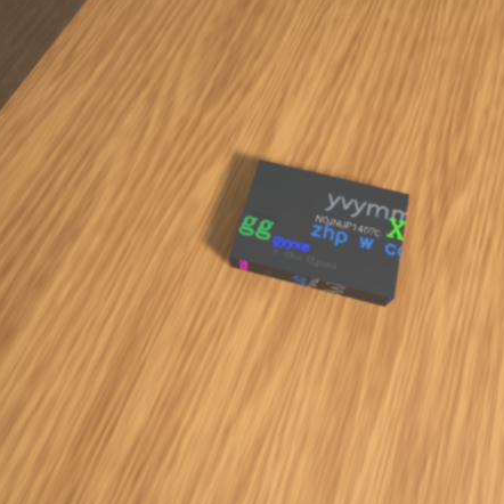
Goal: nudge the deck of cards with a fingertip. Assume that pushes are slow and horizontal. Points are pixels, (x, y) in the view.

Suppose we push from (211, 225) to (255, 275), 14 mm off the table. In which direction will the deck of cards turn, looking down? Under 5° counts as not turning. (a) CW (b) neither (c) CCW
c
